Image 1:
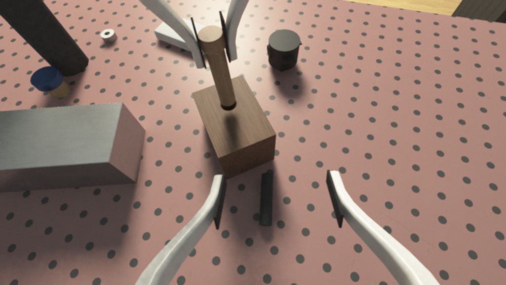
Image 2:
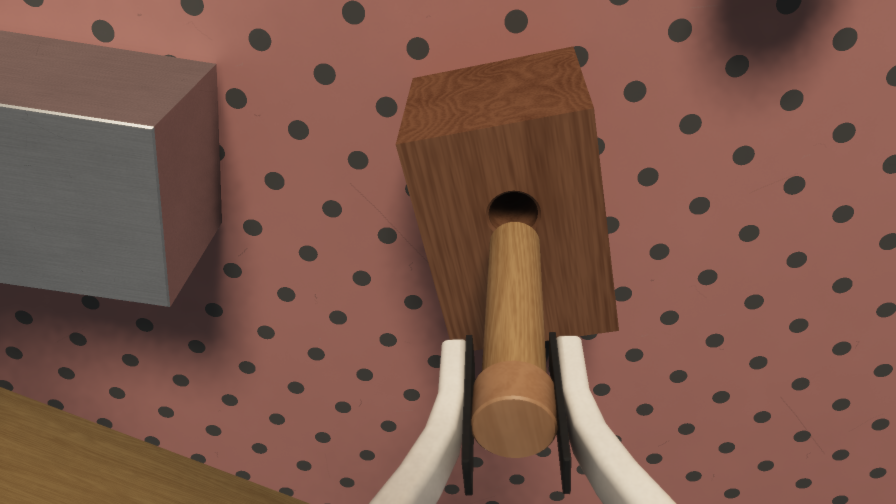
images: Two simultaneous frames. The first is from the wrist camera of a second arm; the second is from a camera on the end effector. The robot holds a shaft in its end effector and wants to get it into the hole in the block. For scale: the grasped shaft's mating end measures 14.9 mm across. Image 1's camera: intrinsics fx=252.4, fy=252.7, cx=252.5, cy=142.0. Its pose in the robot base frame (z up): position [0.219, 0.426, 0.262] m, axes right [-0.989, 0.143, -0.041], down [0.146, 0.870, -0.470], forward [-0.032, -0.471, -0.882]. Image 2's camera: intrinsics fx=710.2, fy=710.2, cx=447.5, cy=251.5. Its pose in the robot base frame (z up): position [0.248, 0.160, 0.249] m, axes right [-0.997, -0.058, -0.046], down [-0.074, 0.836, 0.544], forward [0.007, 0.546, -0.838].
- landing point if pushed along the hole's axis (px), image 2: (513, 224)
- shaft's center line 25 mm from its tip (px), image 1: (223, 82)
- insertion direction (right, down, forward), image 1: [0.04, 0.47, 0.88]
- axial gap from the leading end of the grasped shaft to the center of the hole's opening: 11.0 mm
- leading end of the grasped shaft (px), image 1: (227, 99)
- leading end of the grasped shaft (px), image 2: (514, 243)
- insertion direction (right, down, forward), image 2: [0.05, -0.54, 0.84]
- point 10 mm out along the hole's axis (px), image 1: (227, 97)
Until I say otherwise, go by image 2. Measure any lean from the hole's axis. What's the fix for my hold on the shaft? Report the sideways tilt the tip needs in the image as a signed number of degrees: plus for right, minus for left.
-2°
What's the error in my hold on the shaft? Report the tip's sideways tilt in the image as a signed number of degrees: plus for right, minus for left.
2°
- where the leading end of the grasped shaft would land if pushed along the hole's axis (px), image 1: (229, 106)
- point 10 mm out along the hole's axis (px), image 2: (514, 232)
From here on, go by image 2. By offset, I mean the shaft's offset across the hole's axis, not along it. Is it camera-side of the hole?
No.
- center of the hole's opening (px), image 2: (513, 215)
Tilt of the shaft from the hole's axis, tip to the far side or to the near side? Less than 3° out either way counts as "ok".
ok
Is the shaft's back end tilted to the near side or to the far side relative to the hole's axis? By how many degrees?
1° to the near side
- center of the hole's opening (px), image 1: (228, 104)
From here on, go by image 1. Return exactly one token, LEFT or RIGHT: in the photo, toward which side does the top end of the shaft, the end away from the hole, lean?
LEFT
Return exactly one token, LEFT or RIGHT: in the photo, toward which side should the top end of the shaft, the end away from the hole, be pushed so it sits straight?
RIGHT
